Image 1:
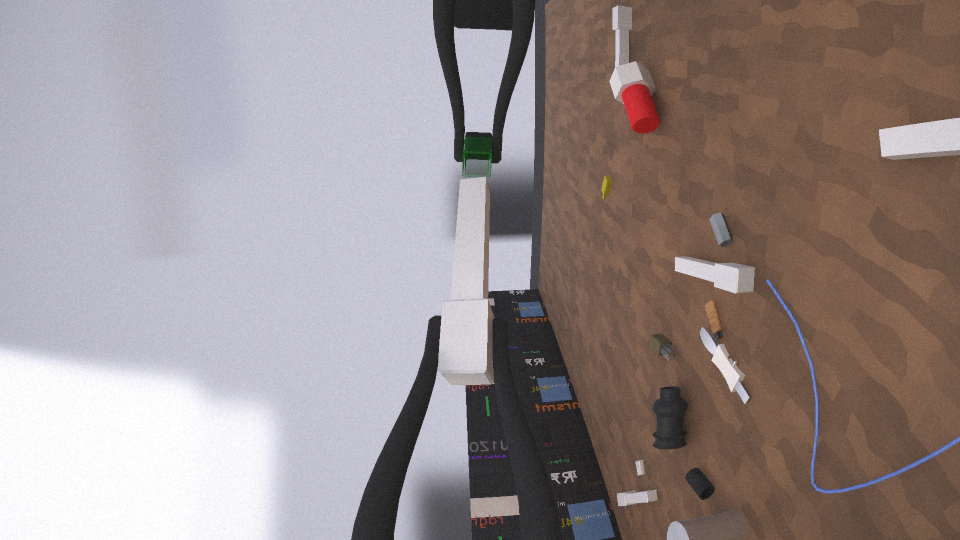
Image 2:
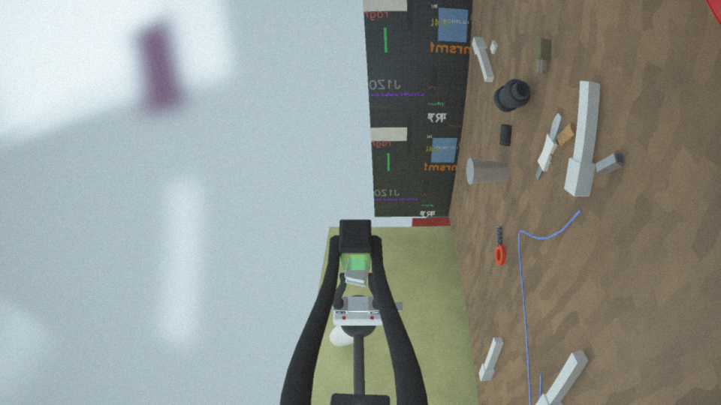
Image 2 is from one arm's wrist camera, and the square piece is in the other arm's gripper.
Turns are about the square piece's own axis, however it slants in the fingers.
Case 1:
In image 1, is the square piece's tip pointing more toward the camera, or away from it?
Away
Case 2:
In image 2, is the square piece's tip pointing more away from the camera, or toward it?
Toward
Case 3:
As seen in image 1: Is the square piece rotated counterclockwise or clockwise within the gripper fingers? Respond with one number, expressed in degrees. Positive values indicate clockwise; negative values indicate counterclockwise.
-11.7
